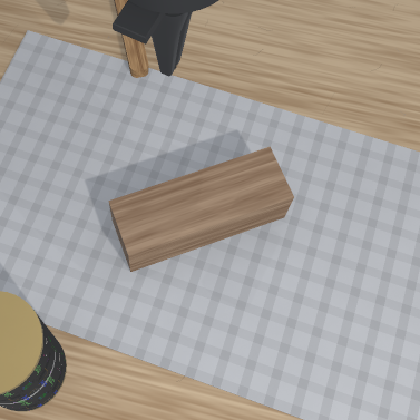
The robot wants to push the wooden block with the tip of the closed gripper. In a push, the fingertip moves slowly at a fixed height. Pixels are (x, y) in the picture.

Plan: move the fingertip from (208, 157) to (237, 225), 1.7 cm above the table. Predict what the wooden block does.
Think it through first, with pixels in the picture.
In the picture, it goes mostly down.
The center of mass is at (200, 209).
The push's line passes right of the center of mass.
Pushing down, right of the center of mass, turns it clockwise.
Answer: It slides, and turns clockwise by about 40° (seen from above).
